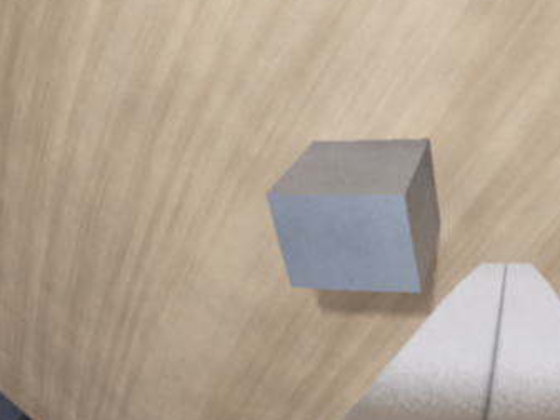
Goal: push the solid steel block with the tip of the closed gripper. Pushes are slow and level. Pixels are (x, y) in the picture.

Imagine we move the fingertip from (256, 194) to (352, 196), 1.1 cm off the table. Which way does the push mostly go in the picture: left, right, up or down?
right

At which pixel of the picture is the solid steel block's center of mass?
(361, 211)

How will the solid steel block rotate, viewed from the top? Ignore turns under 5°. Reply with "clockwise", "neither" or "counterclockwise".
neither
